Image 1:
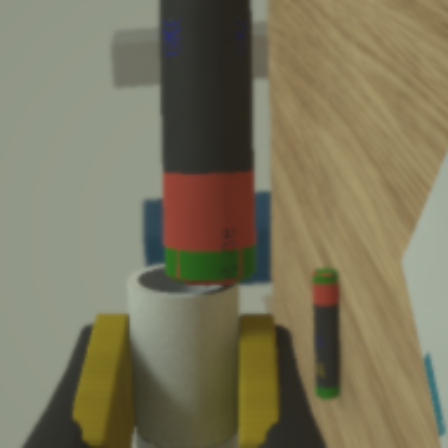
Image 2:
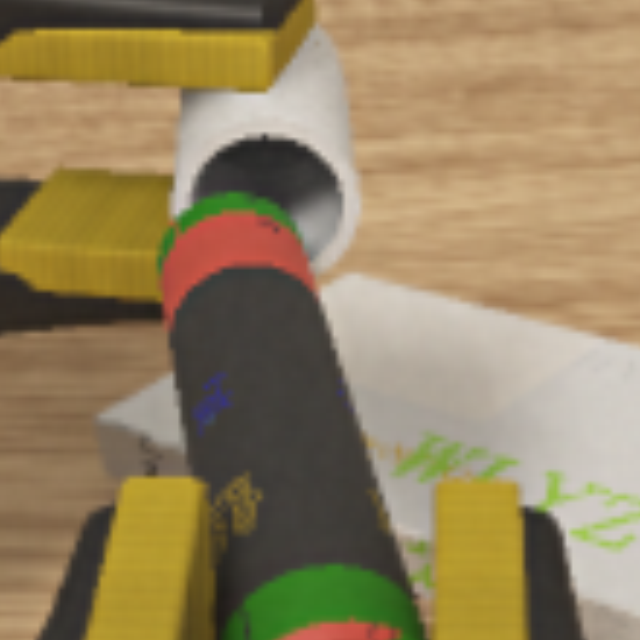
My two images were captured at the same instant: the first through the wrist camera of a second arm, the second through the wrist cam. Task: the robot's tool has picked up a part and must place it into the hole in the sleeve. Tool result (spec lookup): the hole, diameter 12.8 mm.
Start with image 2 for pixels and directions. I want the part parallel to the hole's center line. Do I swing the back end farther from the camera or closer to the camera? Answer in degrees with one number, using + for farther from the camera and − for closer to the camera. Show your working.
If it were straight, the part would be seen about 26° from end-on
It's seen about 25° from end-on
Its back end leans 26 - 25 = 1° closer to the camera, so its leading end points farther from the camera
Final answer: 1
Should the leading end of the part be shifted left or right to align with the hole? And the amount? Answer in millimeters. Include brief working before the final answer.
Leading end at (230, 256), hole at (266, 206)
Gap along the axis ≈ 1.2 mm
Pushed straight in, it lands at (230, 250)
Its miss has a component of 35.5 px left
Scale that way ≈ 12.02 px/mm
Offset = 35.5 / 12.02 = 3.0 mm
Final answer: 3.0 mm right
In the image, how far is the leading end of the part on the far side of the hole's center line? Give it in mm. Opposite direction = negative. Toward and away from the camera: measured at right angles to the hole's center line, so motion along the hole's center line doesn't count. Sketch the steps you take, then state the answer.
Image 2: leading end at (230, 256), hole at (266, 206)
Image 1: leading end at (210, 277), hole at (183, 278)
Let g be the gap along the axis, d the offset away from image 2's camera, and s the offset to the right in image 2
s ≈ -3.0 mm
In image 2 it looks 4.1 mm out along the axis: 0.42 g + 0.91 d + 0.02 s = 4.1
In image 1 it looks 0.1 mm out along the axis: 0.95 g - 0.03 d + 0.3 s = 0.1
Solving: g = 1.2 mm, d = 4.0 mm
Final answer: 4.0
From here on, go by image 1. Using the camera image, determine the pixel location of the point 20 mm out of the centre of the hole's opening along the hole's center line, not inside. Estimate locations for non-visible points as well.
(181, 135)
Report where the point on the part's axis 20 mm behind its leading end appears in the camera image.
(207, 128)
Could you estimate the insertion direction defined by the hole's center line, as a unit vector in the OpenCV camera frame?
[0.00, 0.97, 0.25]
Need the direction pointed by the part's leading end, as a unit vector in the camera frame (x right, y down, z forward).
[0.02, 0.99, 0.15]
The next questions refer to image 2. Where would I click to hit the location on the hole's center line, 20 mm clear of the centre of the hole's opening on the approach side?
(268, 320)
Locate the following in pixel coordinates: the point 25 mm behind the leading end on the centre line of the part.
(264, 402)
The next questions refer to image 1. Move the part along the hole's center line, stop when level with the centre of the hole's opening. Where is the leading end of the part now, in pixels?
(210, 285)
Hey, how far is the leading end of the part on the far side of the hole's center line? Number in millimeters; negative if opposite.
-3.3
